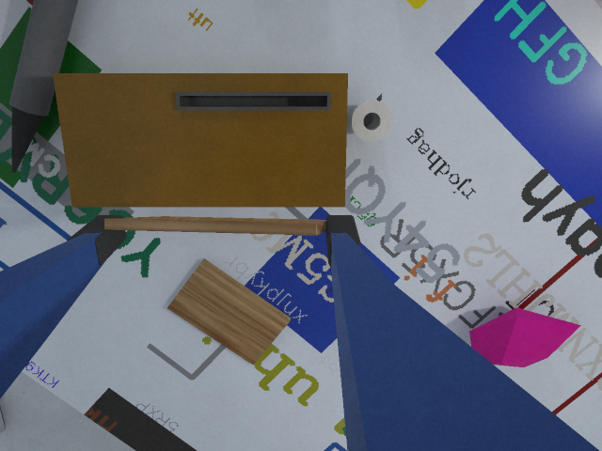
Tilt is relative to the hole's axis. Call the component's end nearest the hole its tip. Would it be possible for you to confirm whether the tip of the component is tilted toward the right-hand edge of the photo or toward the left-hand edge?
It is tilted toward the right-hand edge.
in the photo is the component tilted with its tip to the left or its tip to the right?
right
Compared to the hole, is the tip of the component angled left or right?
Right.
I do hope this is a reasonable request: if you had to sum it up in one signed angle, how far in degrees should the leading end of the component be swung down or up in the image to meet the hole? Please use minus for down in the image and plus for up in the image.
+13°
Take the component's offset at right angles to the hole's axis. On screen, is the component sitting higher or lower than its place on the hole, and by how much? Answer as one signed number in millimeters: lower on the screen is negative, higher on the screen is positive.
-40.8 mm
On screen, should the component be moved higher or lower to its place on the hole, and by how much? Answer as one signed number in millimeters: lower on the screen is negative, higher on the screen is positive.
+40.8 mm
